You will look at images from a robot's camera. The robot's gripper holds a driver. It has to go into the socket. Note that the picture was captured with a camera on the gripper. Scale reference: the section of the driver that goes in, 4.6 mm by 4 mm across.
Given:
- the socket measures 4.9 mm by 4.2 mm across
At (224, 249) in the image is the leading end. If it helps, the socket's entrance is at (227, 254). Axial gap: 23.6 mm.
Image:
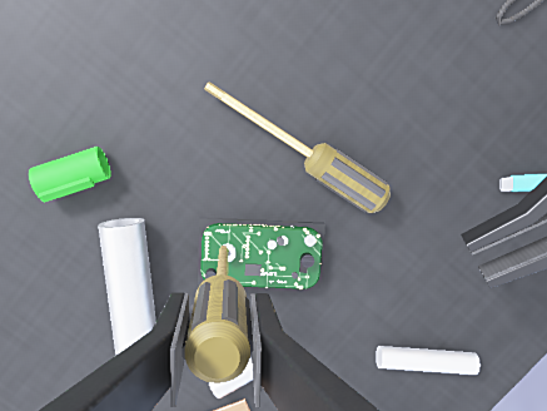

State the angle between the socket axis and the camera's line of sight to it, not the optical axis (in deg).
15.5 degrees

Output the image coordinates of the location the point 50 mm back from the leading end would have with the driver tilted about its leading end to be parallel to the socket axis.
(221, 282)

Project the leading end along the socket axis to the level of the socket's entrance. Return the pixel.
(224, 237)

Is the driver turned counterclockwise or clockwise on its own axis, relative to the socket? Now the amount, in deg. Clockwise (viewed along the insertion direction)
Can't tell exactly from this view: probably between 23.0 degrees clockwise and 12.0 degrees counterclockwise. A closer look or another angle would help.

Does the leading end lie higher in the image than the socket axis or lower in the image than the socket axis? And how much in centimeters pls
higher, 0.92 cm

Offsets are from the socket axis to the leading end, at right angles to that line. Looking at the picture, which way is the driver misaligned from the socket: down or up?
Up
